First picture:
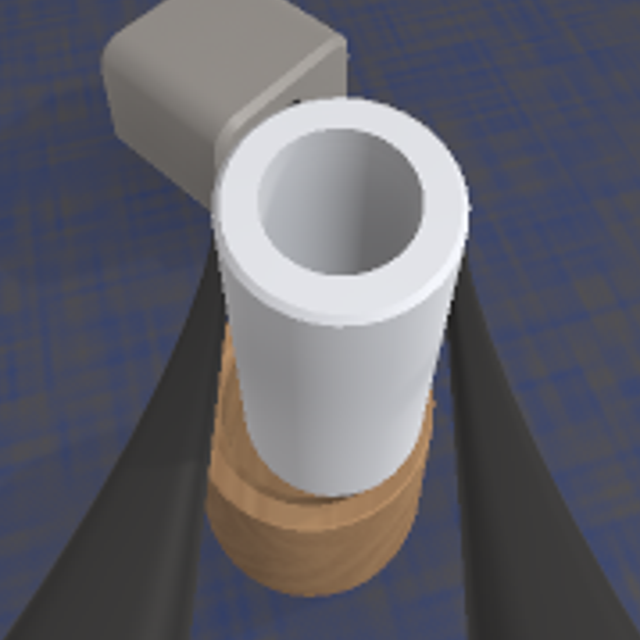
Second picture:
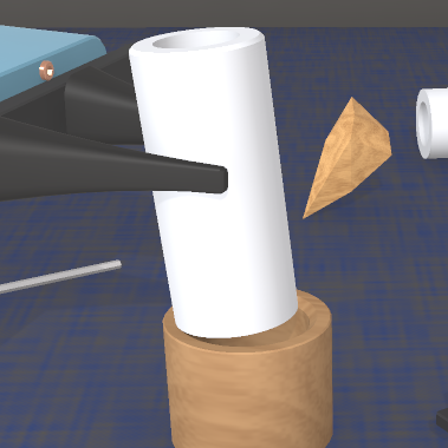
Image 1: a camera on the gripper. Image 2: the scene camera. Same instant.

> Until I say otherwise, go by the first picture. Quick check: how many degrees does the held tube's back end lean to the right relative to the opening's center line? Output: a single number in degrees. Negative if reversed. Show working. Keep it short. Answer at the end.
Leading end at [333, 398]
50 mm back along its center line: [338, 267]
If it were straight, that would be at [337, 236]
The difference has a component of 0.3 px to the right
At about 7.31 px/mm, that's 0.3 / 7.31 = 0.0 mm
Its back end leans asin(0.0 / 50) = 0° that way
So: 0
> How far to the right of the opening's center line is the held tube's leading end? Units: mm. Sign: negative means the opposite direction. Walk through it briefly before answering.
Leading end at [333, 398], opening at [310, 398]
Gap along the axis ≈ 2.7 mm
Pushed straight in, it lands at [333, 405]
Its miss has a component of 22.7 px to the right
Scale that way ≈ 5.68 px/mm
Offset = 22.7 / 5.68 = 4.0 mm
So: +4.0
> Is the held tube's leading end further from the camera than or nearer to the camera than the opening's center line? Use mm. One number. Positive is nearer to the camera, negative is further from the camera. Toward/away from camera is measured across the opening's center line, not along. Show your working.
The first picture: leading end at [333, 398], opening at [310, 398]
The second picture: leading end at [236, 312], opening at [247, 316]
Let g be the gap along the axis, d the offset away from the first picture's camera, and s the offset to the right in the first picture
s ≈ 4.0 mm
In the first picture it looks -0.2 mm out along the axis: 0.42 g + 0.91 d - 0.02 s = -0.2
In the second picture it looks 1.1 mm out along the axis: 0.91 g - 0.14 d - 0.39 s = 1.1
Solving: g = 2.7 mm, d = -1.4 mm
So: +1.4
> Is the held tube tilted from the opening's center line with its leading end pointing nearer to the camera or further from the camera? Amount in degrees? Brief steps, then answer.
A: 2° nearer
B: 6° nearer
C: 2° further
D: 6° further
Leading end at [333, 398]
50 mm back along its center line: [338, 267]
If it were straight, that would be at [337, 236]
The difference has a component of 30.8 px nearer to the camera
At about 6.36 px/mm, that's 30.8 / 6.36 = 4.8 mm
Its back end leans asin(4.8 / 50) = 6° that way, so its leading end points further from the camera
So: D
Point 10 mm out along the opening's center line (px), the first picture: [310, 371]
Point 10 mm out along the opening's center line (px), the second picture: [246, 280]
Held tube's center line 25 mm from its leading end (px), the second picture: [222, 219]
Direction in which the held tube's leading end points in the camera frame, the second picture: [0.09, 0.90, 0.42]
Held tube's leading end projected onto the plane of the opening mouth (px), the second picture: [237, 322]
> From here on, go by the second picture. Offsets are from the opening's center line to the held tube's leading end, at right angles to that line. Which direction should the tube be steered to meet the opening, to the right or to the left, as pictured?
It should be steered to the right.
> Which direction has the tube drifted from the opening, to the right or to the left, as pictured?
It has drifted to the left.
